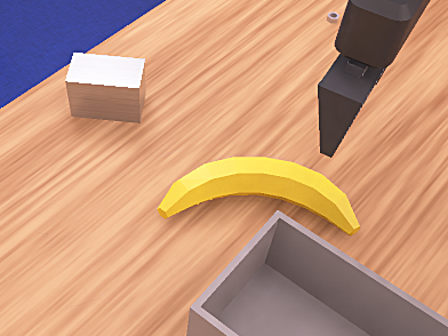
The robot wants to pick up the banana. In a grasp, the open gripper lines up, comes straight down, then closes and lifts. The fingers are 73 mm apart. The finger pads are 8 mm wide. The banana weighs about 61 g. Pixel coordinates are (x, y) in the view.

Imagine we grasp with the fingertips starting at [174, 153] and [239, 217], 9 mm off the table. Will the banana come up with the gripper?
Yes.
